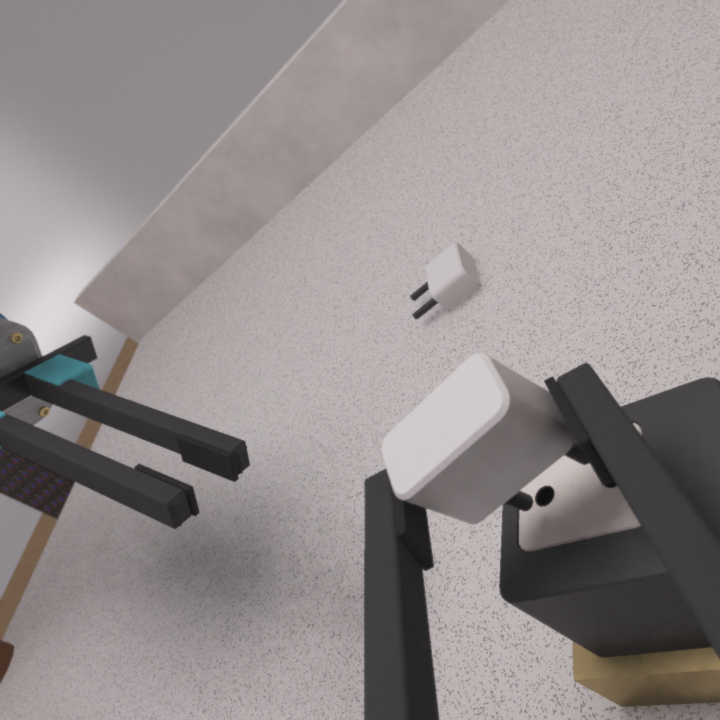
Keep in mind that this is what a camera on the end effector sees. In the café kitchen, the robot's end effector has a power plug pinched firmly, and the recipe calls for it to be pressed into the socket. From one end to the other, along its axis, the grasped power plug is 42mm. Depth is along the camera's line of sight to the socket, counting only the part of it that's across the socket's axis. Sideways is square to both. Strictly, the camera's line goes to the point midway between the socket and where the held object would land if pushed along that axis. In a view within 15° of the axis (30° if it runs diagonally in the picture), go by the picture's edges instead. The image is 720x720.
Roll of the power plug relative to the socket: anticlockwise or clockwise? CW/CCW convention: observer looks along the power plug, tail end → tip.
Anticlockwise
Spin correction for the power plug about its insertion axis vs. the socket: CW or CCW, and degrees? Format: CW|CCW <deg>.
CW 21.8
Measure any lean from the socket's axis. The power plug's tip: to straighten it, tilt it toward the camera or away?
Toward, by 8.2°.
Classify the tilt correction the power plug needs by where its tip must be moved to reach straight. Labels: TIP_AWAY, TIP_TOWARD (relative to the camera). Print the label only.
TIP_TOWARD
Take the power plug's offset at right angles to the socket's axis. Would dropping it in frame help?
No
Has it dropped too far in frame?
Yes
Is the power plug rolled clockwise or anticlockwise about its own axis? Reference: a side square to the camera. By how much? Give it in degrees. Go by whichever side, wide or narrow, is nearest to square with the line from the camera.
31.6° clockwise
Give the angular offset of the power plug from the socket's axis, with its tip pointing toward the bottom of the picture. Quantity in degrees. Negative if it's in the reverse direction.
-7.8
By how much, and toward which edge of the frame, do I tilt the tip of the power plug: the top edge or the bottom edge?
7.8° toward the bottom edge
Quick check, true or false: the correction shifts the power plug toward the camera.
False
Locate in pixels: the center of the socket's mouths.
(577, 486)
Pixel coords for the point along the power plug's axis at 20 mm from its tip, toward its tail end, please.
(504, 456)
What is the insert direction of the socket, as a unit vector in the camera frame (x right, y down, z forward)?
[0.72, 0.53, 0.45]
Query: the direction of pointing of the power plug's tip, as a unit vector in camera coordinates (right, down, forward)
[0.74, 0.37, 0.57]
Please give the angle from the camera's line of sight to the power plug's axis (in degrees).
36.8
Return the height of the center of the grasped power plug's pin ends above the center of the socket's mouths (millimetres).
8.1
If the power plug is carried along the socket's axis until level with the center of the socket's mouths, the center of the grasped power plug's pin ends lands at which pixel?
(575, 495)
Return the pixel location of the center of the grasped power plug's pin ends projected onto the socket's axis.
(558, 471)
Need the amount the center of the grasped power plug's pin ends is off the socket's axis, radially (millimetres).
2.3
